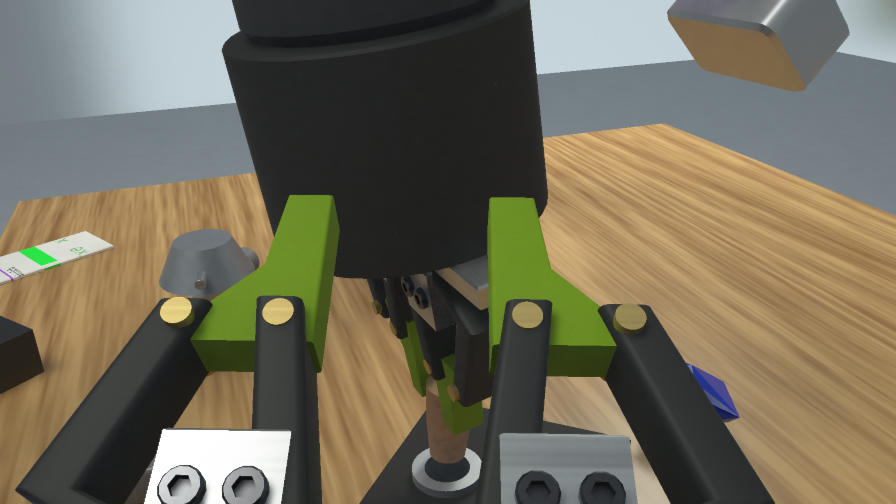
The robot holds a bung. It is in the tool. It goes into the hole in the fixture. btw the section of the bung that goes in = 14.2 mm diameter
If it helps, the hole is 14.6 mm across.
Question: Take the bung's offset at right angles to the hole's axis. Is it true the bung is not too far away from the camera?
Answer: No
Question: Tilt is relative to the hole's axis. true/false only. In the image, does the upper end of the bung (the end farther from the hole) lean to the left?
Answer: false
